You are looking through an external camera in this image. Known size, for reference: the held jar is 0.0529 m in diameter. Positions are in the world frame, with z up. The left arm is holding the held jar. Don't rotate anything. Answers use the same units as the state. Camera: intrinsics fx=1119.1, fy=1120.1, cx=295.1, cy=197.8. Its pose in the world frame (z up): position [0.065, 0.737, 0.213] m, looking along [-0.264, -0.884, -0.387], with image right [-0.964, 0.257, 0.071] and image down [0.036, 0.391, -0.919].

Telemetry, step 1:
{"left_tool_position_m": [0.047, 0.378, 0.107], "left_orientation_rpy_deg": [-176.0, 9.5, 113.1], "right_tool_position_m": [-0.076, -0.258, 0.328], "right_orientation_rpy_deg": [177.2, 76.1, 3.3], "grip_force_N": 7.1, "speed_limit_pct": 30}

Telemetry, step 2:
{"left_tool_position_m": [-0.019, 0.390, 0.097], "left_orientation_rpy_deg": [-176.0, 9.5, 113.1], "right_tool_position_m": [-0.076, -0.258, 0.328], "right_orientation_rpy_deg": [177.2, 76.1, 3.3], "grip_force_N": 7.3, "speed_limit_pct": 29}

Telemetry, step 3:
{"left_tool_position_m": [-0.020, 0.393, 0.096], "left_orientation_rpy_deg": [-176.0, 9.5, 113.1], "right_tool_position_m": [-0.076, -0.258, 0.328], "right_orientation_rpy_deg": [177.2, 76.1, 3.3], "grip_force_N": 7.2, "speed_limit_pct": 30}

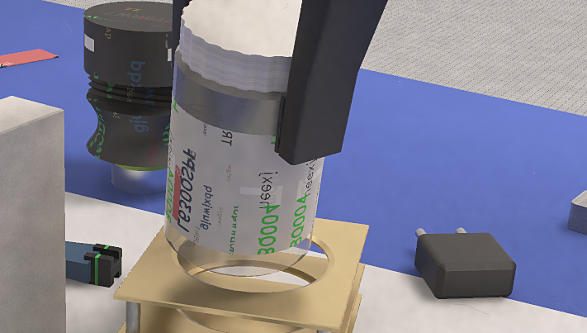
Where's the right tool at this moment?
[-0.076, -0.258, 0.328]
